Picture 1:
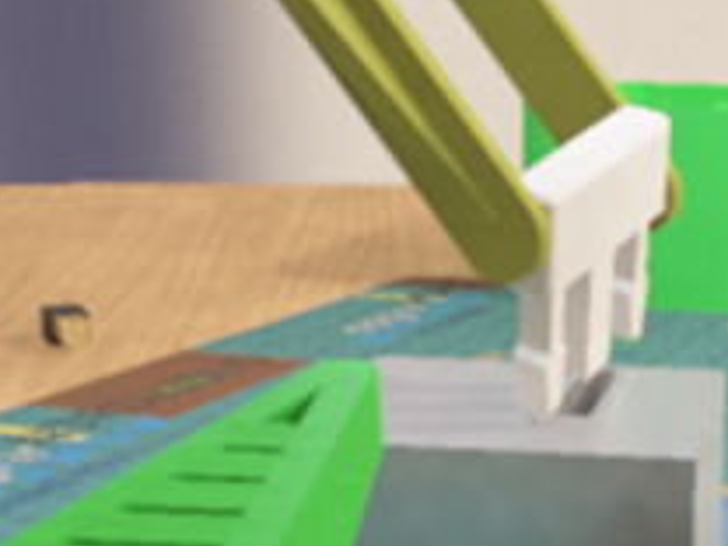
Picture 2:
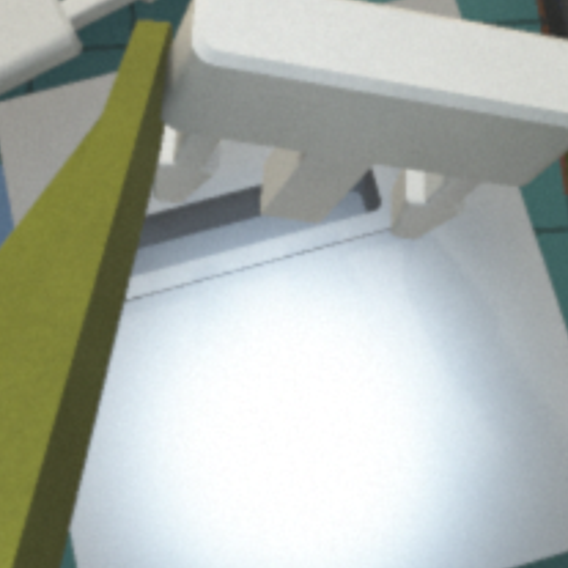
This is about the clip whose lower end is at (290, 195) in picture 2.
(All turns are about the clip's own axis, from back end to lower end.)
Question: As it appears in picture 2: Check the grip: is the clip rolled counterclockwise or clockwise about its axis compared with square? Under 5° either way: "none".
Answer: none

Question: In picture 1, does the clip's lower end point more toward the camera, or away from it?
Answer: away

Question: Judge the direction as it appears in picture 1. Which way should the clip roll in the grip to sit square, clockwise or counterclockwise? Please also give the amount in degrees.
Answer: 1° clockwise
